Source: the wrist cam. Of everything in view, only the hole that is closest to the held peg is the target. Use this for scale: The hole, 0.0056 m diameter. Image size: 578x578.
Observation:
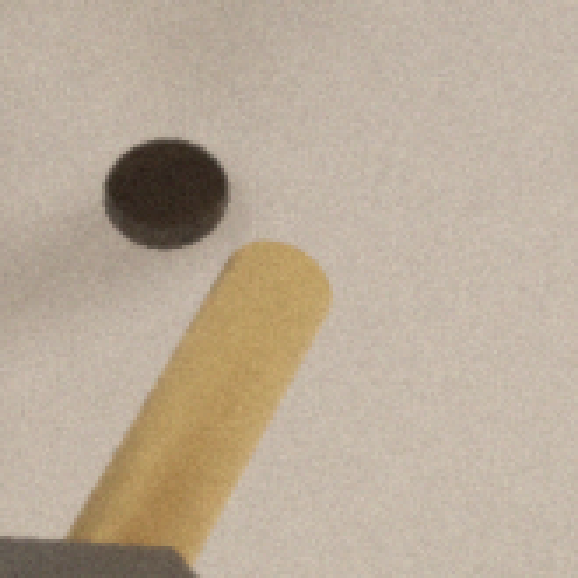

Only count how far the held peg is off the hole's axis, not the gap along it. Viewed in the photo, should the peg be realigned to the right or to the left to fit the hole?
Left
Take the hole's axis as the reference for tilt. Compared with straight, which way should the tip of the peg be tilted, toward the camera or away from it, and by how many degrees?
Away from the camera, 4.9°
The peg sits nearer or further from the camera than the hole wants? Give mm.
Nearer, 1.7 mm.
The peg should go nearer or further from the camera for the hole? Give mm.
Further, 1.7 mm.
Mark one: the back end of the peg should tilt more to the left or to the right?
right
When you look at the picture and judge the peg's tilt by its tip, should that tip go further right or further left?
The tip should go further left.
